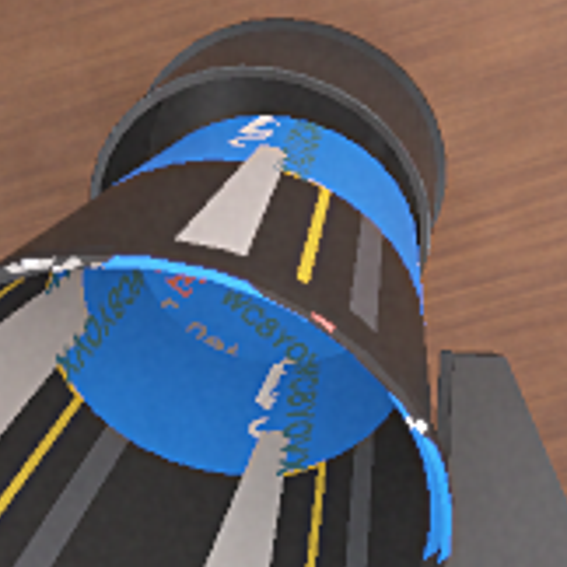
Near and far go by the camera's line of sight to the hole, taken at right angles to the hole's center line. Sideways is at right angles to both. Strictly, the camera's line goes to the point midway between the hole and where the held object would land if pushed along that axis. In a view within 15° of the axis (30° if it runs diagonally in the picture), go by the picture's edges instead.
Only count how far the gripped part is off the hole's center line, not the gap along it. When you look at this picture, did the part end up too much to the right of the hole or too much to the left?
right
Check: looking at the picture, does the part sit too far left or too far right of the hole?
Too far right
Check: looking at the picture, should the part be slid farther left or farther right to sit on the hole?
Farther left
